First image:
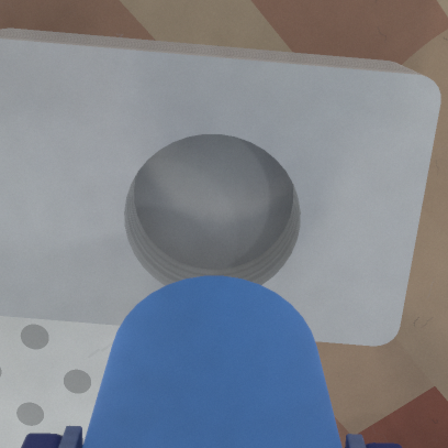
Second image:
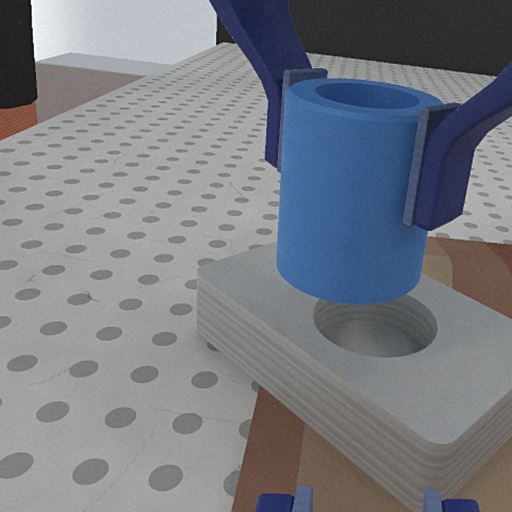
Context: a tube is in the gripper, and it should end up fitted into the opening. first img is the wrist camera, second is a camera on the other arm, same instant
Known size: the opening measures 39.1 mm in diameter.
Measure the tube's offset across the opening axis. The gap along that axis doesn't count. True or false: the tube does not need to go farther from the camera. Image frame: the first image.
True

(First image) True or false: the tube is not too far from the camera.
False

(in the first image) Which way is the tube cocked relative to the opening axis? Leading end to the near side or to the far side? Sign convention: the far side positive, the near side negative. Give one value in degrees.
-1.7

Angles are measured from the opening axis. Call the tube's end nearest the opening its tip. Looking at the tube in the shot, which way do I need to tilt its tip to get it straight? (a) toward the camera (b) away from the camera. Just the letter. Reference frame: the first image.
b
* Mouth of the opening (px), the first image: (212, 219)
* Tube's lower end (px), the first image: (214, 369)
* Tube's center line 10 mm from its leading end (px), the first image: (213, 409)
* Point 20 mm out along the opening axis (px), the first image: (209, 261)
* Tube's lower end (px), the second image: (349, 263)
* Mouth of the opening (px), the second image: (375, 317)
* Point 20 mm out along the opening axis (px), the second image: (383, 260)
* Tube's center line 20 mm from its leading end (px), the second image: (356, 194)
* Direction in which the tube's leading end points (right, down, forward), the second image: [-0.11, 0.92, 0.37]
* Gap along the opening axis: 26.1 mm
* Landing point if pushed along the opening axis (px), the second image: (339, 344)
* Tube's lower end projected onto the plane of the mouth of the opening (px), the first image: (216, 295)
